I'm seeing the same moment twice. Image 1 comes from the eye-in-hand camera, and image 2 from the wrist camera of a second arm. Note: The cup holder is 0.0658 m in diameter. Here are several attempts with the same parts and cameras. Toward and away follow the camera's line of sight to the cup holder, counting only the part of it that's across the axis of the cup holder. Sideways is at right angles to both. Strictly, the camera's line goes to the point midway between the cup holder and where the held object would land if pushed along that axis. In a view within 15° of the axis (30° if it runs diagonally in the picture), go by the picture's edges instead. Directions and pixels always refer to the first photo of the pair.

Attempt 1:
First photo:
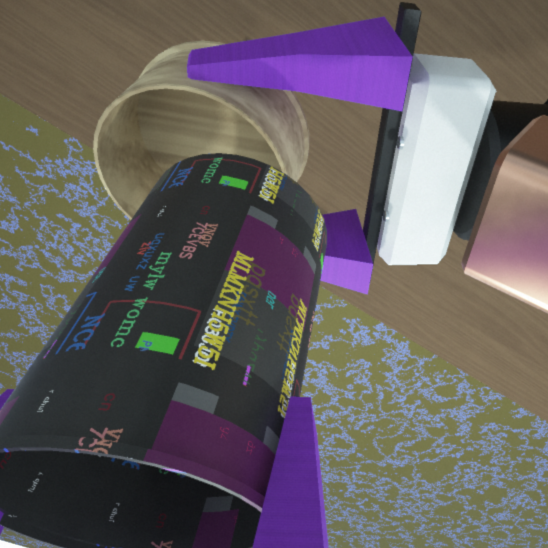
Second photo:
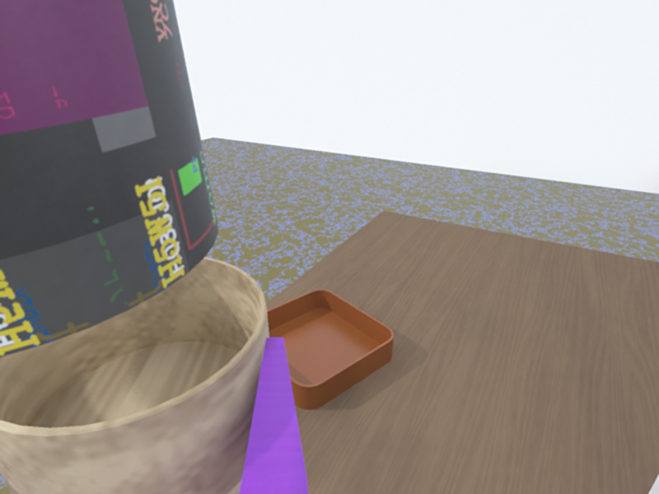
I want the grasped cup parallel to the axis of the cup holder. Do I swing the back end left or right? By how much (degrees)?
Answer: 2 degrees left
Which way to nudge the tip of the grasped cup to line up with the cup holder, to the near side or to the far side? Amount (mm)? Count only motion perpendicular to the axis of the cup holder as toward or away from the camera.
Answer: 15.3 mm to the far side
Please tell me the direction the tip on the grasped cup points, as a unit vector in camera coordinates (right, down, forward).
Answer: [0.05, -0.72, 0.70]

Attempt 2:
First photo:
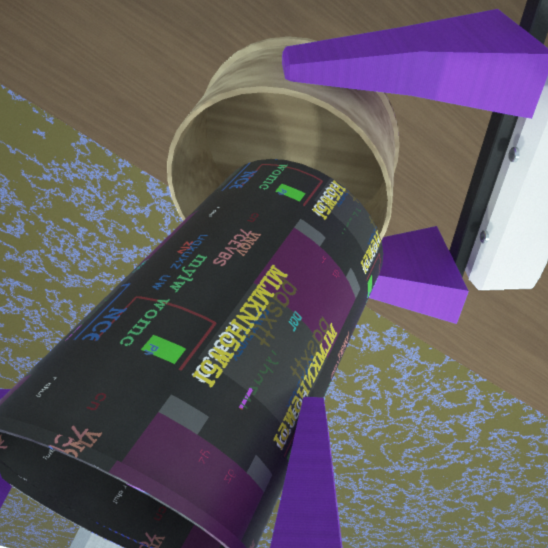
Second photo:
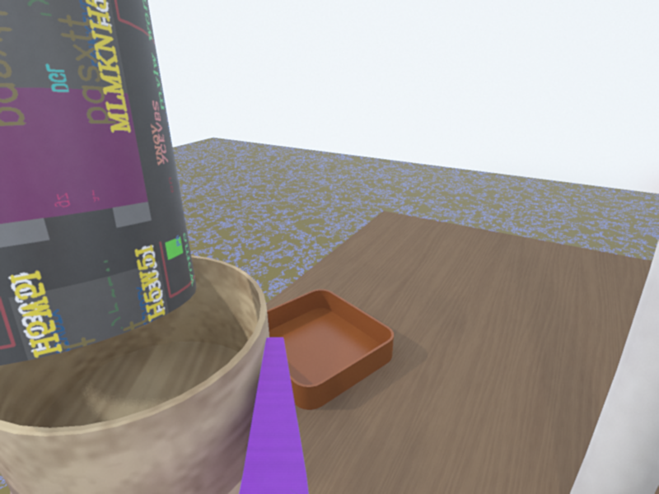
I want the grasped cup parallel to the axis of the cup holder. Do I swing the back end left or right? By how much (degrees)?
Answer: 13 degrees right
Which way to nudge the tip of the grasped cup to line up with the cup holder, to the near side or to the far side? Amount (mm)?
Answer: 5.6 mm to the near side
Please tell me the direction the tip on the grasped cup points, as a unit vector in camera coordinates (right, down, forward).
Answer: [0.31, -0.68, 0.67]

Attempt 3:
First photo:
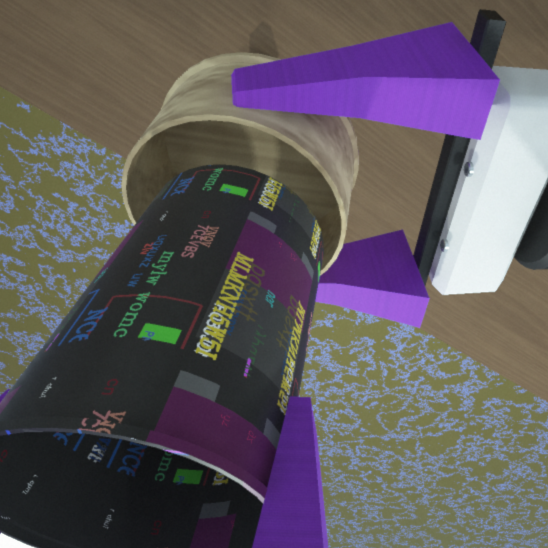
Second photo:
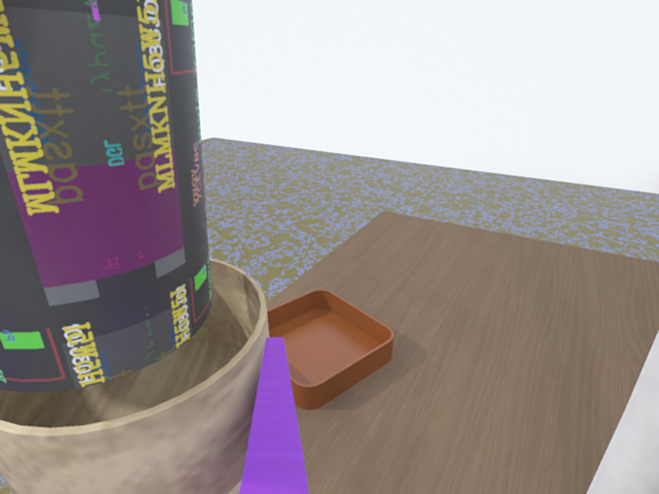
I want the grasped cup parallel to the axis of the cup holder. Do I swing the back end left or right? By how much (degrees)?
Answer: 2 degrees right
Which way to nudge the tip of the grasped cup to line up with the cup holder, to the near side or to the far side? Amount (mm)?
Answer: 5.4 mm to the near side
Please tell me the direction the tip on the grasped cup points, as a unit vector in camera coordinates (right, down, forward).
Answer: [0.03, -0.66, 0.75]

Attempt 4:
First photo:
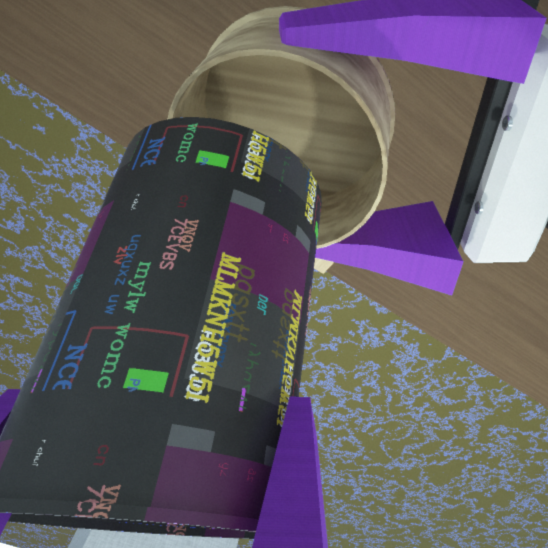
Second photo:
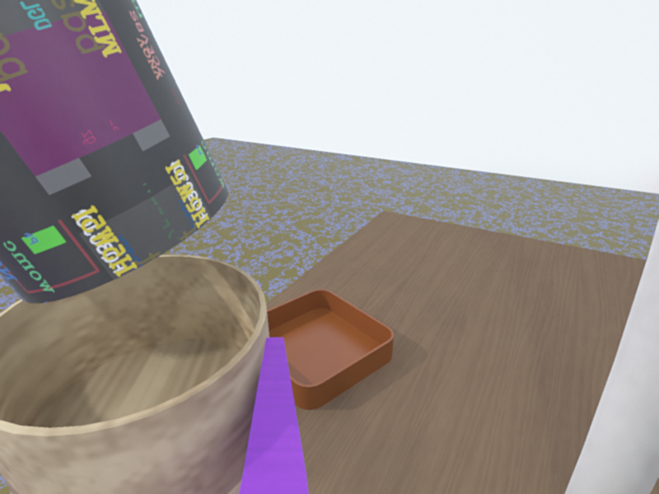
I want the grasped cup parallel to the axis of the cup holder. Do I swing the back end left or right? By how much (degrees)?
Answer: 9 degrees left
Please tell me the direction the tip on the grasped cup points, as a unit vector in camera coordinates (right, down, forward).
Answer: [0.05, -0.87, 0.49]

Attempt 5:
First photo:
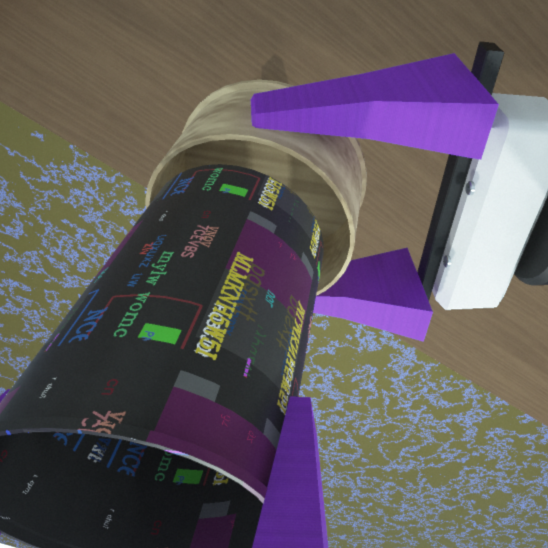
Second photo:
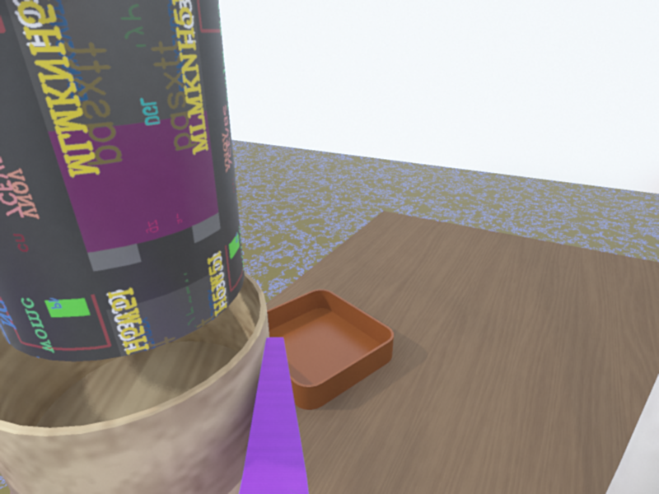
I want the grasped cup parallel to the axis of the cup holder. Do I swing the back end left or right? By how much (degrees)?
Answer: 0 degrees
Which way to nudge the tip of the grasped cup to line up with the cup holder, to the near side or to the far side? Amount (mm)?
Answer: 1.6 mm to the far side
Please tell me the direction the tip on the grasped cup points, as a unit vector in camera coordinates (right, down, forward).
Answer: [0.03, -0.66, 0.75]

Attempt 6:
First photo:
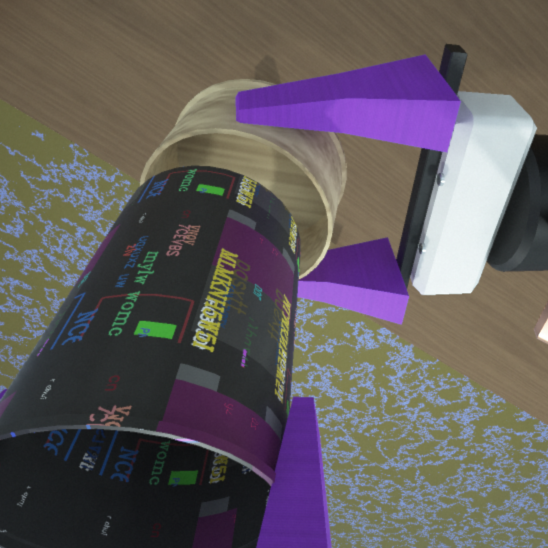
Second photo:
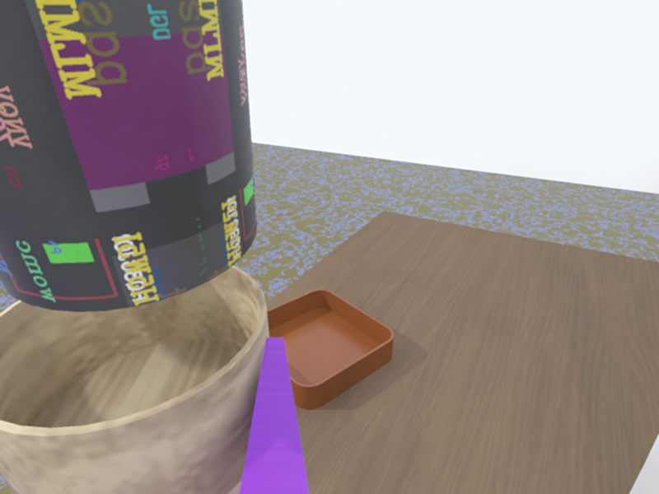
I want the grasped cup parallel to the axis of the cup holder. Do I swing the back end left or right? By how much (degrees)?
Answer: 5 degrees left
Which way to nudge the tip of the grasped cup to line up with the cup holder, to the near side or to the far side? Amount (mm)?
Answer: 6.3 mm to the far side
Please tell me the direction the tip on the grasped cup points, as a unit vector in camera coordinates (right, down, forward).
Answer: [-0.07, -0.66, 0.75]
